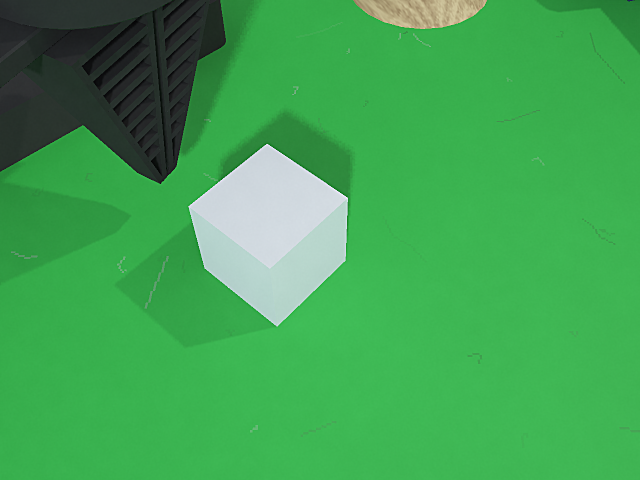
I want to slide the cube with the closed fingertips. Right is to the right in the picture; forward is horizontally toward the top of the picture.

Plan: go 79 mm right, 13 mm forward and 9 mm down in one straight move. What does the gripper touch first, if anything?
The cube
